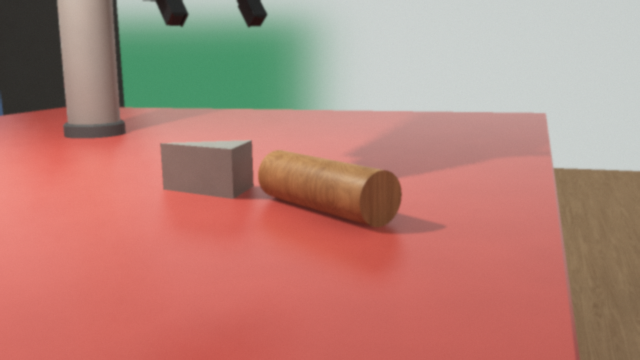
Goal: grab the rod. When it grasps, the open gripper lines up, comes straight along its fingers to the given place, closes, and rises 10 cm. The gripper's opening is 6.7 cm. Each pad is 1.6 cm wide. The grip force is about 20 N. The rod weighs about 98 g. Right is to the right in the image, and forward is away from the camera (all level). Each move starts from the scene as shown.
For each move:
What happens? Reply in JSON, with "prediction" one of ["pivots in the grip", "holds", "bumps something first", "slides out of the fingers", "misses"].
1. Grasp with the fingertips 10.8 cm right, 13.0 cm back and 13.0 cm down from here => {"prediction": "holds"}
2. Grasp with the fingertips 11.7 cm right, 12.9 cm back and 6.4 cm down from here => {"prediction": "misses"}
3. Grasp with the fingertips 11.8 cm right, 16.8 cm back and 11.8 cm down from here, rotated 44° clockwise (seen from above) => {"prediction": "slides out of the fingers"}
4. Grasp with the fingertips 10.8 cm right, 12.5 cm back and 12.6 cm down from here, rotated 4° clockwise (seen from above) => {"prediction": "holds"}
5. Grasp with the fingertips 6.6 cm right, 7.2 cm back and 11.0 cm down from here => {"prediction": "slides out of the fingers"}
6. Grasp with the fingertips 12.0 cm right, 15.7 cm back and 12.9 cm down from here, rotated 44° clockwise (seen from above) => {"prediction": "slides out of the fingers"}
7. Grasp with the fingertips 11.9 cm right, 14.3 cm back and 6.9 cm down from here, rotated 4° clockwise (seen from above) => {"prediction": "misses"}
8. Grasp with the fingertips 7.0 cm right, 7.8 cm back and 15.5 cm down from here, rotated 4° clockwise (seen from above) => {"prediction": "bumps something first"}
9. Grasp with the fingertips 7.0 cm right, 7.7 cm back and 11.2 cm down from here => {"prediction": "slides out of the fingers"}
